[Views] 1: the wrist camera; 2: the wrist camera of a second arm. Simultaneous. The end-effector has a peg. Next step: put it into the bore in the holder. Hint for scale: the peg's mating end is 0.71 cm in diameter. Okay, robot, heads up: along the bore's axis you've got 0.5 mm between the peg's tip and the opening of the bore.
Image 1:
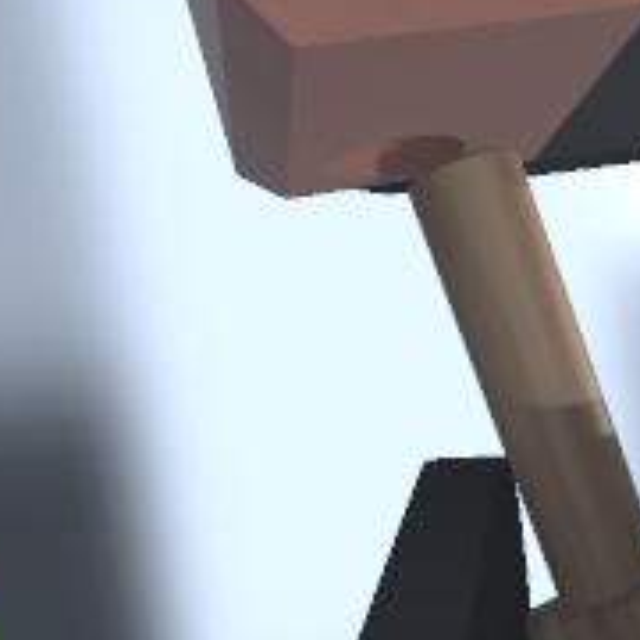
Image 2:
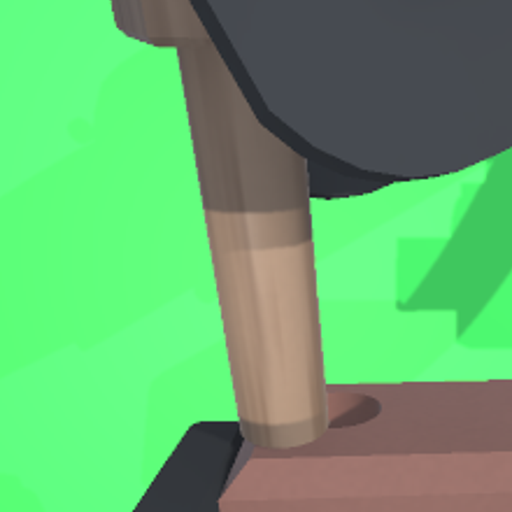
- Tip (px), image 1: [463, 173]
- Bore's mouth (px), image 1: [398, 157]
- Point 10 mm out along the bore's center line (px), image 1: [444, 339]
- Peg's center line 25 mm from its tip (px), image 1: [604, 564]
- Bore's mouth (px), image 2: [336, 409]
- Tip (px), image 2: [284, 424]
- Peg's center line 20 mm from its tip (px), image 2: [250, 155]
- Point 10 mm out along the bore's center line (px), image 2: [325, 291]
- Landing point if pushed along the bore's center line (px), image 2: [285, 431]
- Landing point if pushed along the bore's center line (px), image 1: [461, 164]
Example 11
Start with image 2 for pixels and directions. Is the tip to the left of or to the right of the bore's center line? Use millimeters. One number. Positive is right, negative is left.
-4.3
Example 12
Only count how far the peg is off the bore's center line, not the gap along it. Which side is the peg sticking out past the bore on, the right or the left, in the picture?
left
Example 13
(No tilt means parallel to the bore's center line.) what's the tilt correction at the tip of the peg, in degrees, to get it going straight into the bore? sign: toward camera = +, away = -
+6°
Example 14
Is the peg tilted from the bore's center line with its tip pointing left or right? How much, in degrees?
0°
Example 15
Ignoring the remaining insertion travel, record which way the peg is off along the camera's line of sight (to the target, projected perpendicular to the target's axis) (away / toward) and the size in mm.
Toward, 3.6 mm
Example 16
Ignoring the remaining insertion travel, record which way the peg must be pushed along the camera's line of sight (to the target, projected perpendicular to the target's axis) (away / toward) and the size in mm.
Away, 3.6 mm
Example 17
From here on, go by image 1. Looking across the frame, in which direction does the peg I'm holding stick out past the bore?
To the right.
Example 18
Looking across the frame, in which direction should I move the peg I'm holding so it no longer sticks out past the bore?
To the left.
